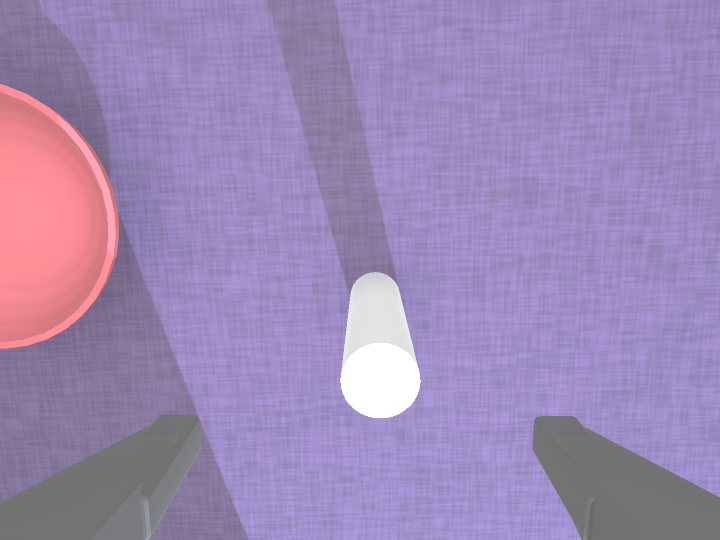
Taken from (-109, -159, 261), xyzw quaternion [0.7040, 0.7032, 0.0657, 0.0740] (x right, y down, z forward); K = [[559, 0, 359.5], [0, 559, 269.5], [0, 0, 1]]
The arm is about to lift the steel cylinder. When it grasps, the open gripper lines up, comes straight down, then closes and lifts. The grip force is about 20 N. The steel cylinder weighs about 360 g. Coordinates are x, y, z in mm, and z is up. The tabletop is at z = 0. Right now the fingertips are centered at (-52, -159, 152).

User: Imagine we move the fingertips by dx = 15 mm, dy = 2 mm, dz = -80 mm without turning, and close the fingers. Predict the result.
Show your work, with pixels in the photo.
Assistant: Open fingertips: (273, 364) and (469, 364)
Their height above the table: 72 mm
Way in: clear.
The fingers overlap it by 32 mm from their tips.
Width at the pads: 22 mm
Once gripped, the pads press on it about 15° from head-on.
Weight: about 360 g
Center of mass: (377, 328), 7 mm horizontally from the middle of where it's gripped
The pads can hold that.
Answer: It's held firmly, and lifts cleanly.

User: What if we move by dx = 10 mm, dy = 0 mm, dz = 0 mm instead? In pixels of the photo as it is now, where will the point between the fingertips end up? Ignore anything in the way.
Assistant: (366, 475)

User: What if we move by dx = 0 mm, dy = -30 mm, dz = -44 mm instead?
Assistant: (262, 359)
